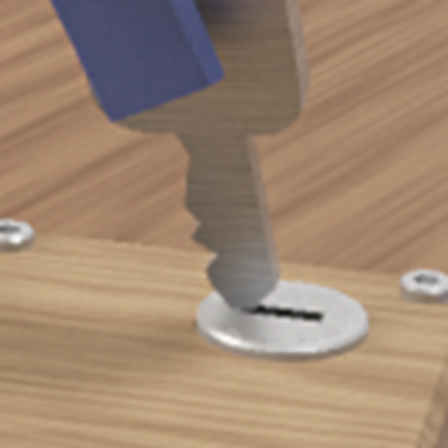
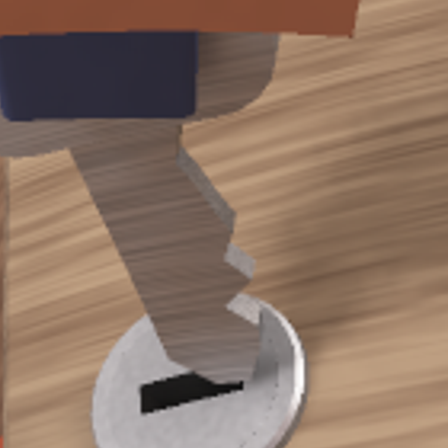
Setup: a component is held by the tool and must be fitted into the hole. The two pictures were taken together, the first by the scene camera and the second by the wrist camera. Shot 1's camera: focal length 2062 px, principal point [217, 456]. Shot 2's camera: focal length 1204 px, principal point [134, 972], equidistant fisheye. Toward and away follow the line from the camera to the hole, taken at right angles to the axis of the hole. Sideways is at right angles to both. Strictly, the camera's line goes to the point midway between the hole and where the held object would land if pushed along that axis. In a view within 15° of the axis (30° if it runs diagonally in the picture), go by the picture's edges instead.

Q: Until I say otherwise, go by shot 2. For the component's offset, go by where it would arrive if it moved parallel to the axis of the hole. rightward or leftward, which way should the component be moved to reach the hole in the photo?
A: leftward
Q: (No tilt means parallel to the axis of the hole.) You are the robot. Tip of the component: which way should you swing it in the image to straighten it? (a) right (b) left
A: a
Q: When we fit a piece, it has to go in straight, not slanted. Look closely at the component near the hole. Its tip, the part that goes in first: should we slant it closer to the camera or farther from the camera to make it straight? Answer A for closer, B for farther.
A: B
